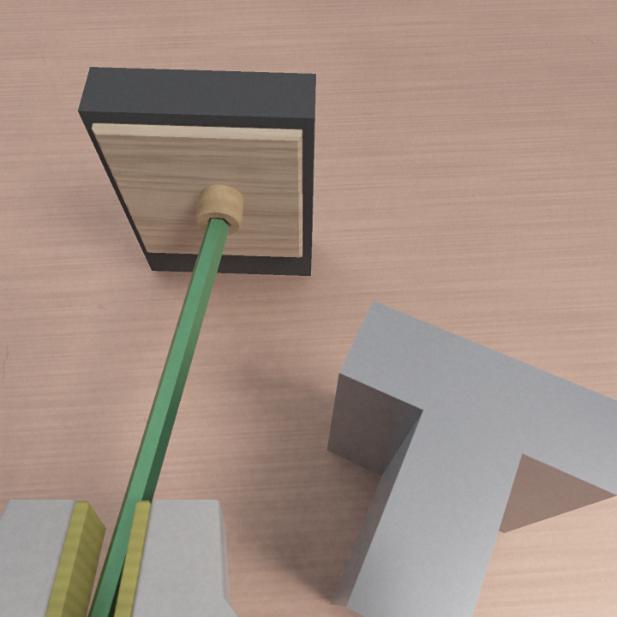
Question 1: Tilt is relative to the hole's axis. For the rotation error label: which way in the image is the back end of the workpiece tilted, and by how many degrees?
Left, 8°

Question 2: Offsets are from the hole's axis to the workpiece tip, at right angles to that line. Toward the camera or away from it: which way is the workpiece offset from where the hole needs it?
Toward

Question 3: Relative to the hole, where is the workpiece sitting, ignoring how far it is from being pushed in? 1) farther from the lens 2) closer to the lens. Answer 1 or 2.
2

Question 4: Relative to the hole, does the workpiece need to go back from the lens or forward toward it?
Back from the lens, 2 mm.
